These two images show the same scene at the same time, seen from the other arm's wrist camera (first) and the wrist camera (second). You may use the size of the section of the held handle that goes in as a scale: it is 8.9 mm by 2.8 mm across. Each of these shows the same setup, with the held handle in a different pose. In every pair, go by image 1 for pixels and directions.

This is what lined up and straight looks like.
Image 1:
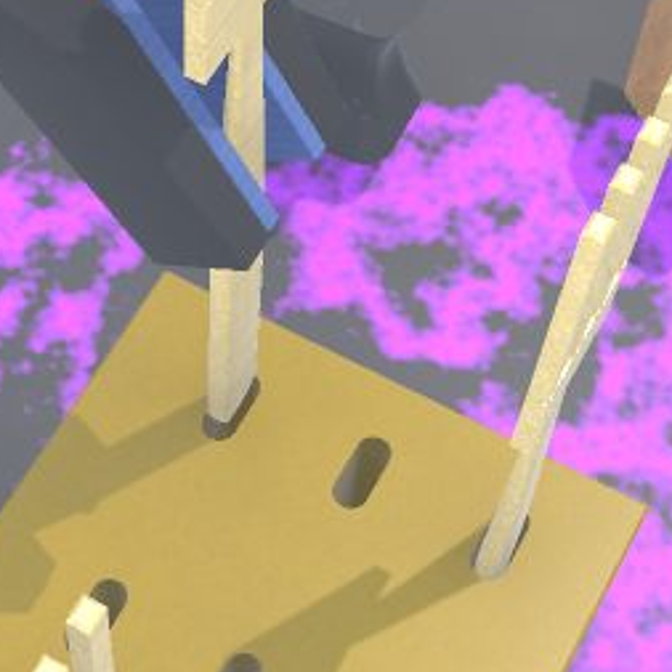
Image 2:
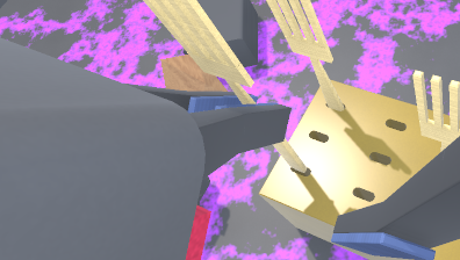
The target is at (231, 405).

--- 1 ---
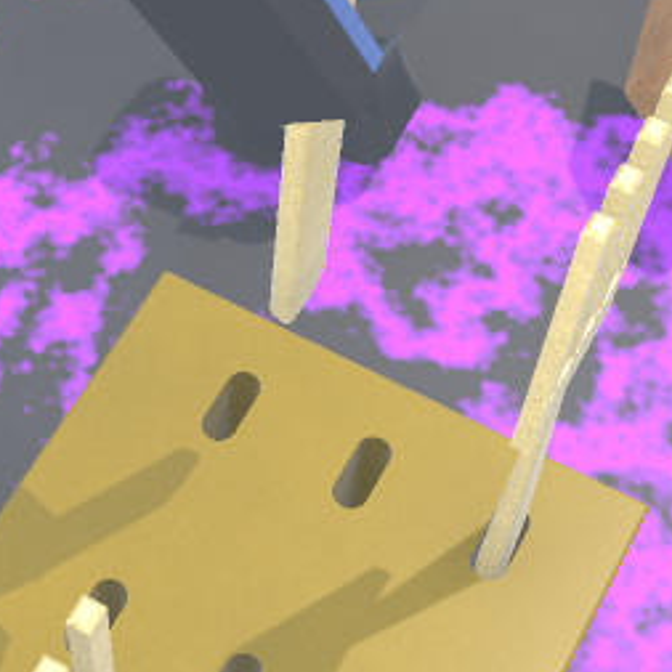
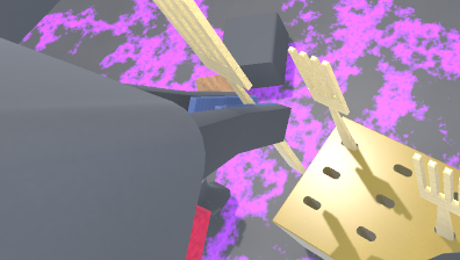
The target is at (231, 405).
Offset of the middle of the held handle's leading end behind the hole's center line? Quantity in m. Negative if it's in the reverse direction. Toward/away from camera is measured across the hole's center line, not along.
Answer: -0.0008
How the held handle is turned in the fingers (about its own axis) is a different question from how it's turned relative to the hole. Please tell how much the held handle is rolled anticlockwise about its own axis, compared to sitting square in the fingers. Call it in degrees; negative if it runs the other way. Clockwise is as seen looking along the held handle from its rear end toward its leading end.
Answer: -9
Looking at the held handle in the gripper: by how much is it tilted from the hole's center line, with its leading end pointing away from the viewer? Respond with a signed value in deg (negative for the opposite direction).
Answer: 0
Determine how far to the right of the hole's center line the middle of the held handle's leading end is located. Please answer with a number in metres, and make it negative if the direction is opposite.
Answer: 0.0066
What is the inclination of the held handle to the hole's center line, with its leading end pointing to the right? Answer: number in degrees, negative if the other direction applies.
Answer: 0
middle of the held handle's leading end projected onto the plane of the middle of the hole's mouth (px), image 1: (284, 415)

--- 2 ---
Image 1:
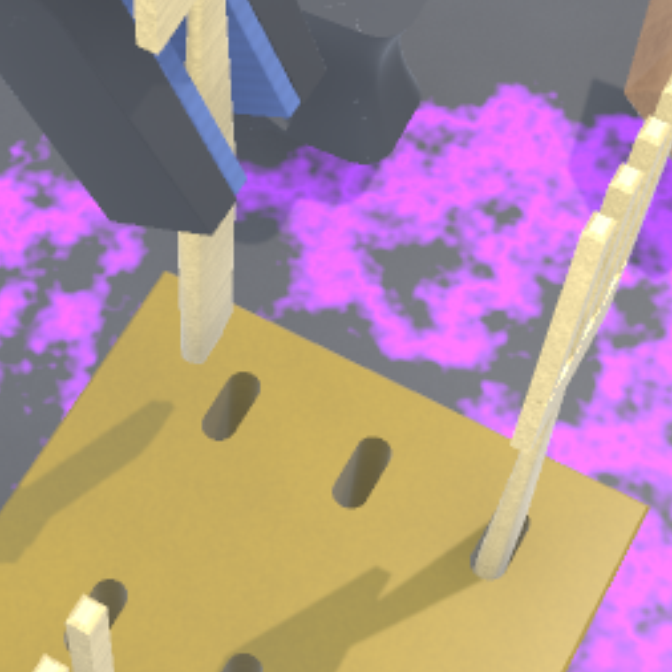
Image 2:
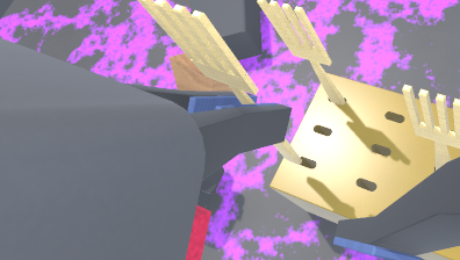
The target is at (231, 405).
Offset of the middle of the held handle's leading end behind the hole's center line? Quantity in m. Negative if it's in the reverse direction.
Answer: 0.0016
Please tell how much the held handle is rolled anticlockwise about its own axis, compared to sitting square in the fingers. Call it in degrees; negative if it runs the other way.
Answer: 0
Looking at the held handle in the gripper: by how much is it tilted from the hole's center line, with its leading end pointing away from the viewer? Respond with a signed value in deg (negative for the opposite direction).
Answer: 5
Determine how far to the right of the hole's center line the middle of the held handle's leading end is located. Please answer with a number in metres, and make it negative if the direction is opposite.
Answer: -0.0031
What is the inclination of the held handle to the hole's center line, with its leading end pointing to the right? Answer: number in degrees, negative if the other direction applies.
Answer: 0
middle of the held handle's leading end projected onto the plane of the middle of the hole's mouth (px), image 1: (206, 393)

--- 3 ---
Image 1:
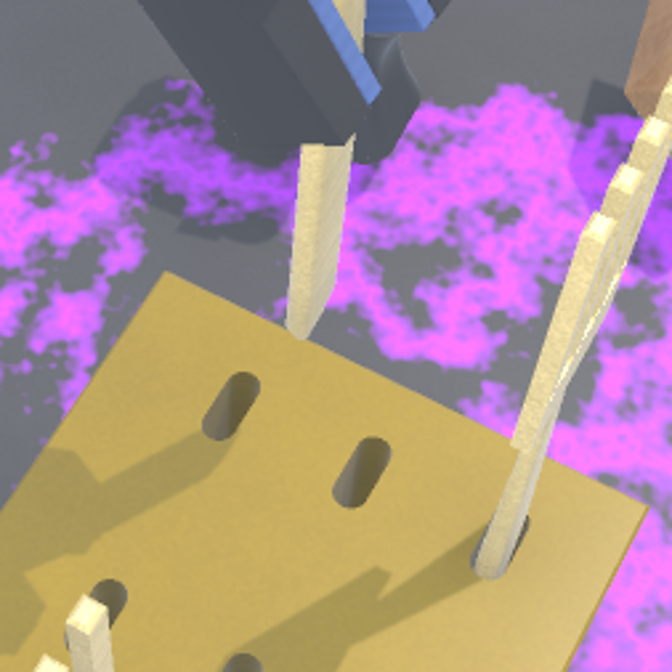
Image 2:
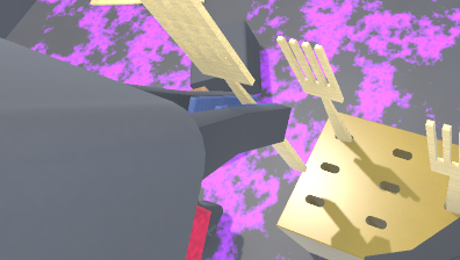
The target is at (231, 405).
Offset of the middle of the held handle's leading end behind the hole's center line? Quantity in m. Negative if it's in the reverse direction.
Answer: 0.0014
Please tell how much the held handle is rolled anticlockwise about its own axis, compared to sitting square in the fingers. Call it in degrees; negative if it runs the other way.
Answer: 4
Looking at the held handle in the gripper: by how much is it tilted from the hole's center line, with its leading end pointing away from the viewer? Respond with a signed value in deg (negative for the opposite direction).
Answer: 0
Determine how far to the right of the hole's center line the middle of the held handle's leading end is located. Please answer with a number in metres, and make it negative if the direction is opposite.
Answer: 0.0083
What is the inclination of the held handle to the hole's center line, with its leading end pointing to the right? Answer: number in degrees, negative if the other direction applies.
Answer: 0
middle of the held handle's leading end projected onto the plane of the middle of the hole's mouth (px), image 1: (299, 401)

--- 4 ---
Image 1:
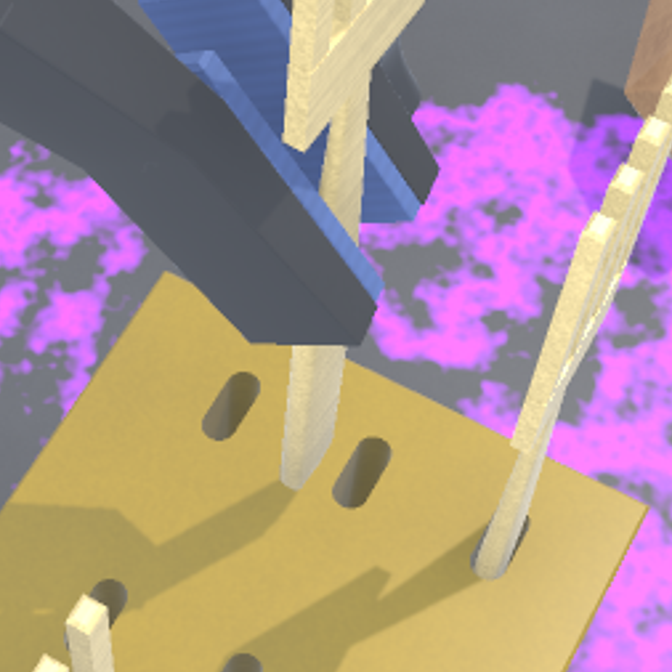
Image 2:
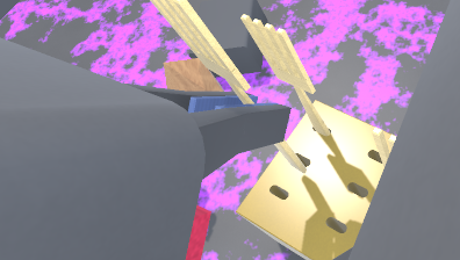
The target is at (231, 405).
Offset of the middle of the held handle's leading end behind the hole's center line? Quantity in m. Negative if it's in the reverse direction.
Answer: -0.0105
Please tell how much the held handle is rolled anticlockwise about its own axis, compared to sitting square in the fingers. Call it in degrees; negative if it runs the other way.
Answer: -11
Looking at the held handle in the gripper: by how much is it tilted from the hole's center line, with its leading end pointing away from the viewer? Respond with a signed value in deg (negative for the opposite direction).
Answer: 0
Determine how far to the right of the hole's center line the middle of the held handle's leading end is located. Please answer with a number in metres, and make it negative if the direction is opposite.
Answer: 0.0093
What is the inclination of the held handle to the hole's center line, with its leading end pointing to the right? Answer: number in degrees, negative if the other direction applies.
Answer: 0
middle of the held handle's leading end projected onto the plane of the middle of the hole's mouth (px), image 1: (302, 489)
